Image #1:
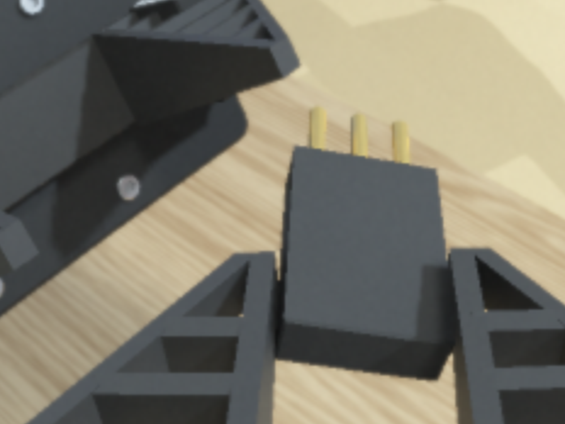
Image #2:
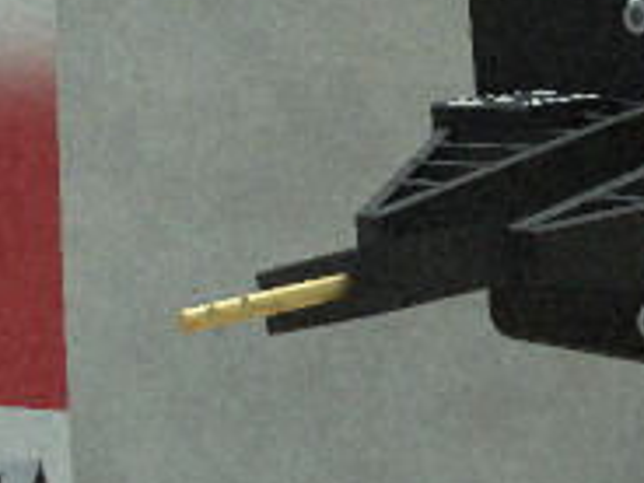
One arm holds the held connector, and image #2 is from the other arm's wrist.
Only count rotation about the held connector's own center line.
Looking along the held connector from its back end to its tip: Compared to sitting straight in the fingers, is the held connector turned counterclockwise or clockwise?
clockwise
